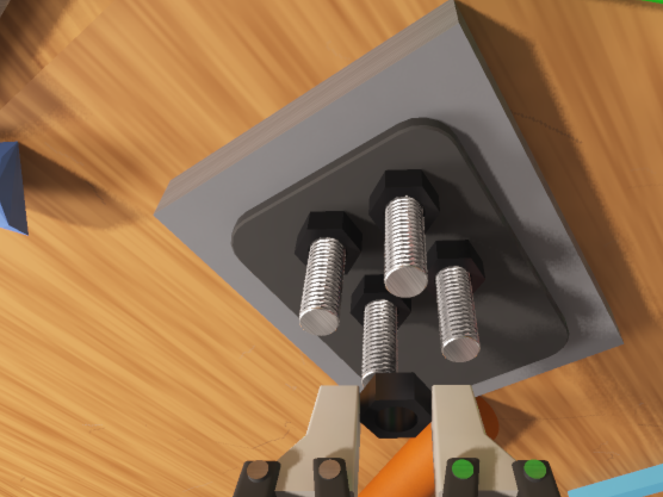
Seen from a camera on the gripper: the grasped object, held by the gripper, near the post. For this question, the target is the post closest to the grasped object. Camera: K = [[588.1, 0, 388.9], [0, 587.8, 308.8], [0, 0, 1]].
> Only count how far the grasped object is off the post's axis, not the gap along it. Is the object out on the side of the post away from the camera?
No
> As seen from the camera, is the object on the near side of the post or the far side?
near
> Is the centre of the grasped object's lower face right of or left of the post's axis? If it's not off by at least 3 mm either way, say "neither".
right
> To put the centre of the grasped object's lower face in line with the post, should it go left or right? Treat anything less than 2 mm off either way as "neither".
left
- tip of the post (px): (379, 382)
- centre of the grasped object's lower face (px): (395, 391)
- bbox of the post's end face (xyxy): [361, 371, 397, 393]
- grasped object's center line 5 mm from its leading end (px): (395, 408)
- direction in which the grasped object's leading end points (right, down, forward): [0.00, -0.70, 0.72]
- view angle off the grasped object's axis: 52°
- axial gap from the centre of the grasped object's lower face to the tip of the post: 6.7 mm
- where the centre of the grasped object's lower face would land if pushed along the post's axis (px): (395, 371)
